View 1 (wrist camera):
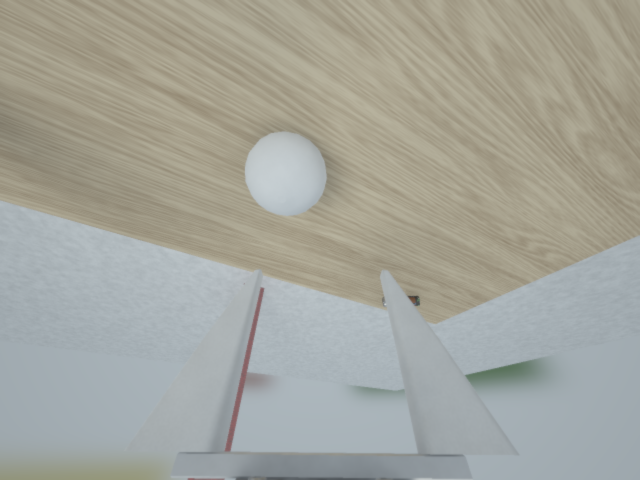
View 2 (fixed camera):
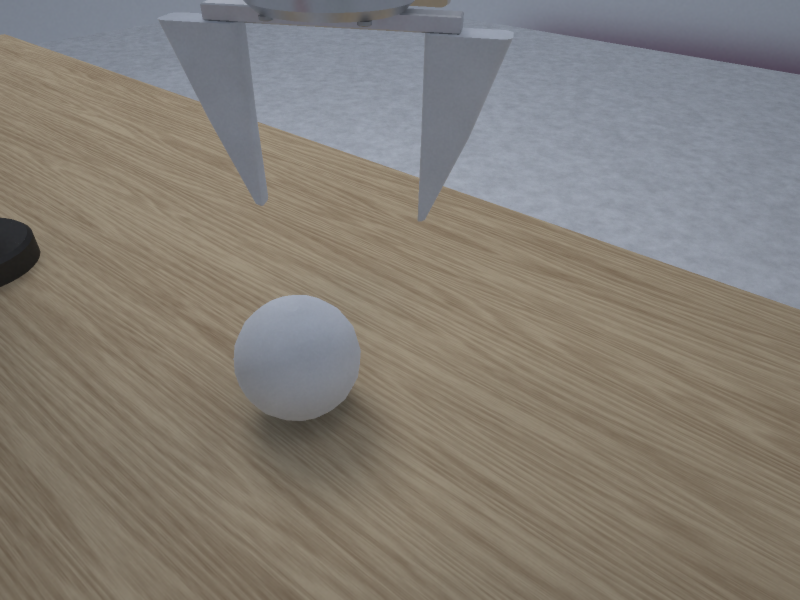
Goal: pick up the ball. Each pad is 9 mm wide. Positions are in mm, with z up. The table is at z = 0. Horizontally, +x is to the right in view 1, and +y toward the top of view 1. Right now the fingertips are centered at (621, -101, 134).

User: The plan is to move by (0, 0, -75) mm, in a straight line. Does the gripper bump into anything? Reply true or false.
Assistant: true

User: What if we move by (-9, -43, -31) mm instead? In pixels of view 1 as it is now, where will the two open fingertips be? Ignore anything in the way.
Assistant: (268, 271) and (353, 272)

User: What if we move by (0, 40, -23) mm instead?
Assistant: (256, 192) and (388, 192)
